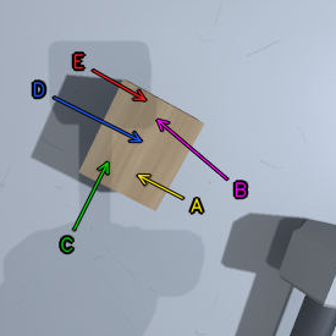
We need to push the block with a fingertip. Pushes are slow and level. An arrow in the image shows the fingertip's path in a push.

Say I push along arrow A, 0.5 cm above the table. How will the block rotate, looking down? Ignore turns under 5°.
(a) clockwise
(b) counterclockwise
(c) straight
a
